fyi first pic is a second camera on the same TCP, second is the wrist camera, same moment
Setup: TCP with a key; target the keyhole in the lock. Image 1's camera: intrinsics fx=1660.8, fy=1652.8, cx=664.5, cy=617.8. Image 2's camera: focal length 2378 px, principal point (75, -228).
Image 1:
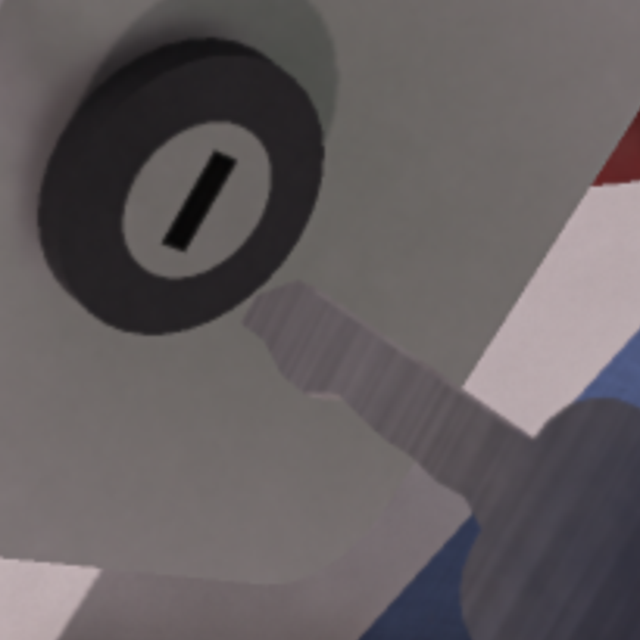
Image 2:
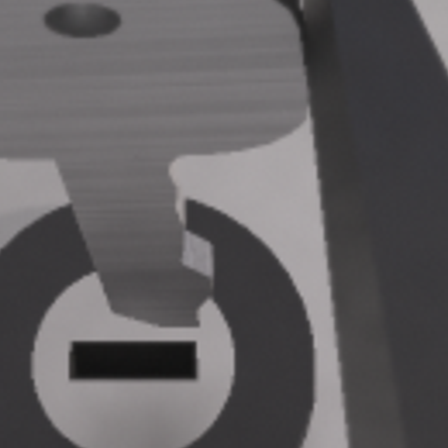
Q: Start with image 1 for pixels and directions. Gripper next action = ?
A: Swing the key's tail end 4° down in the image, pivoting on its tip. Shift the key 3.9 mm up in the image. Then push it straight in.

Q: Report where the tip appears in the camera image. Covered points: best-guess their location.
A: (257, 312)

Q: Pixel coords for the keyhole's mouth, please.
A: (199, 201)

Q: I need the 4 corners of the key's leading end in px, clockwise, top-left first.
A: (255, 295), (274, 301), (260, 329), (241, 323)

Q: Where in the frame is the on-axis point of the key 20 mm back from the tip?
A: (426, 433)

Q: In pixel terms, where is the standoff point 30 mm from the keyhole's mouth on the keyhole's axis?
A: (431, 396)

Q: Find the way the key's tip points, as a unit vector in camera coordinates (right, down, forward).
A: [-0.74, -0.54, 0.39]

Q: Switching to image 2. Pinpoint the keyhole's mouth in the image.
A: (133, 360)

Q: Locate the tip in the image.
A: (181, 310)

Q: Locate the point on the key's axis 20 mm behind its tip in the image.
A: (145, 195)

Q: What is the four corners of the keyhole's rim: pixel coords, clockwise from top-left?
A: (70, 340), (197, 340), (197, 380), (69, 380)

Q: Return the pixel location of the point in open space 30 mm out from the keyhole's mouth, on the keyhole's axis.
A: (107, 199)

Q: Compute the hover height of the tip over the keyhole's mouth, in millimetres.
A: 11.8

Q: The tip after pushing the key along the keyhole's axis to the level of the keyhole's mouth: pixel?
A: (186, 367)

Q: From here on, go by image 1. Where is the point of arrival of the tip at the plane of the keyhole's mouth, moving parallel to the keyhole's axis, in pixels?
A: (172, 239)

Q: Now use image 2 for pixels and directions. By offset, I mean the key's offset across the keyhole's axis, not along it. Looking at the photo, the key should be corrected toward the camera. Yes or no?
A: No
